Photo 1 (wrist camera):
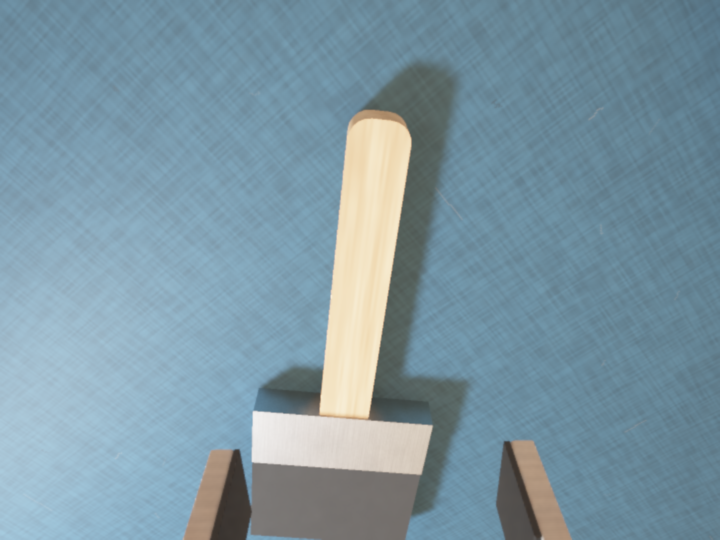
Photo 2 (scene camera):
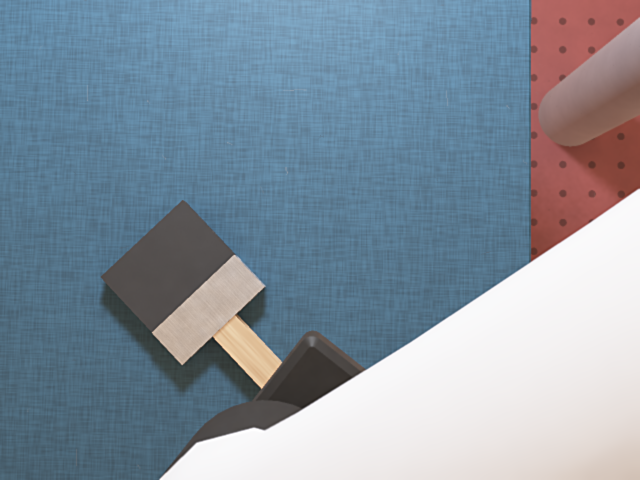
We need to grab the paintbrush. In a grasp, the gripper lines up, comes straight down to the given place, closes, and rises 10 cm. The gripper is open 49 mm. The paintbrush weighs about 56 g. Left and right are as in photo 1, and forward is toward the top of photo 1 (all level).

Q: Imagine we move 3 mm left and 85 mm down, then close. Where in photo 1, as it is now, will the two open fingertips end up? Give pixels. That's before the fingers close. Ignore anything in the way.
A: [283, 273] and [430, 268]

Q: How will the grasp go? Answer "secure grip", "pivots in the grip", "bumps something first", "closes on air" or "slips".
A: secure grip

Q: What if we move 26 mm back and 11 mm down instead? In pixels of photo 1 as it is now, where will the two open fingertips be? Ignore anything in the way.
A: [266, 521] and [474, 515]
